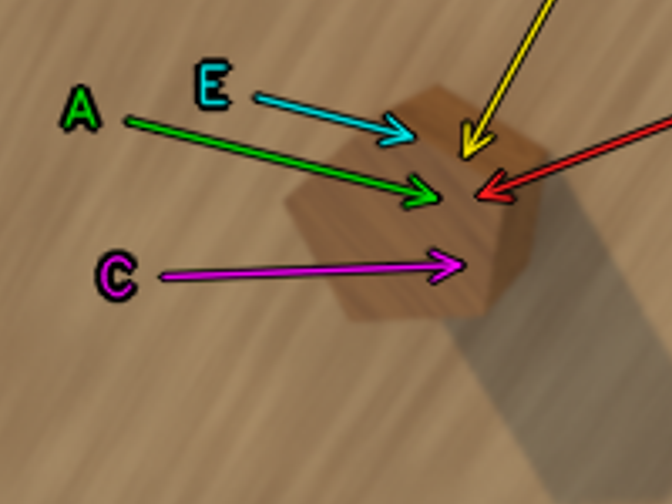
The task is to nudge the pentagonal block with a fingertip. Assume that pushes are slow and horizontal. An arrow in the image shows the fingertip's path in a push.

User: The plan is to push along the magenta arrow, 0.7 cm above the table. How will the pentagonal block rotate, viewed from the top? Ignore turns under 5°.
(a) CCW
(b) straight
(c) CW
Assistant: a
